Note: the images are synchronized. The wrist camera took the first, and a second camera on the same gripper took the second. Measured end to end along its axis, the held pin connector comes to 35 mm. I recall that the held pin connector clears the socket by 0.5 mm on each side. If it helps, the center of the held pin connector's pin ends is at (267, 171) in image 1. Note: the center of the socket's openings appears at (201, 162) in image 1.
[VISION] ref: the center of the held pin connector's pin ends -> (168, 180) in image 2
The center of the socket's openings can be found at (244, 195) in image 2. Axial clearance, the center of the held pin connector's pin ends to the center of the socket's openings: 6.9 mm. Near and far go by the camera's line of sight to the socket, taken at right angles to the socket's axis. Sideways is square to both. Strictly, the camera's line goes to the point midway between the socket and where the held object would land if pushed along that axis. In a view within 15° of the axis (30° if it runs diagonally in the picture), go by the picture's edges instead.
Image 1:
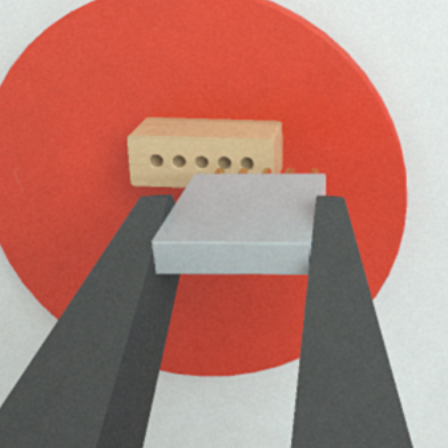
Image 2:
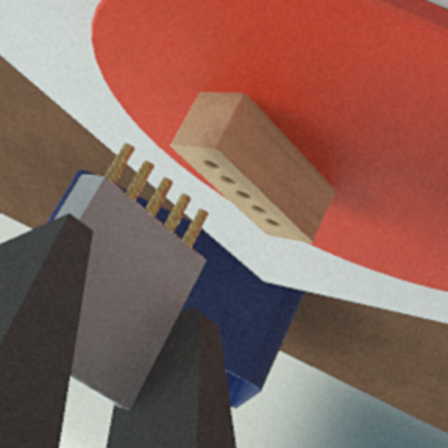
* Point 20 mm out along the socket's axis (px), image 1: (174, 204)
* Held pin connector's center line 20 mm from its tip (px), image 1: (248, 216)
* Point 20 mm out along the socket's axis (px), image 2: (194, 294)
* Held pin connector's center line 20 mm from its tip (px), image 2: (109, 285)
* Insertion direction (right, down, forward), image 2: [0.41, -0.81, 0.42]
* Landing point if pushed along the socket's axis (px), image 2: (186, 146)
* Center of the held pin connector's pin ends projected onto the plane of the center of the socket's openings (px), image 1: (272, 158)

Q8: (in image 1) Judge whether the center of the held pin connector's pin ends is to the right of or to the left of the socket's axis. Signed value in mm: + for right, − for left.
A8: +13.5

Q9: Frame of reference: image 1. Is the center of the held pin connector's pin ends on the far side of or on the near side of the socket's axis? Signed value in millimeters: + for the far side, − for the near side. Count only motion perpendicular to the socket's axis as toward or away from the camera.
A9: -8.9

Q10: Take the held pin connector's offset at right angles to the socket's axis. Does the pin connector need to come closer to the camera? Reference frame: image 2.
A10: No.
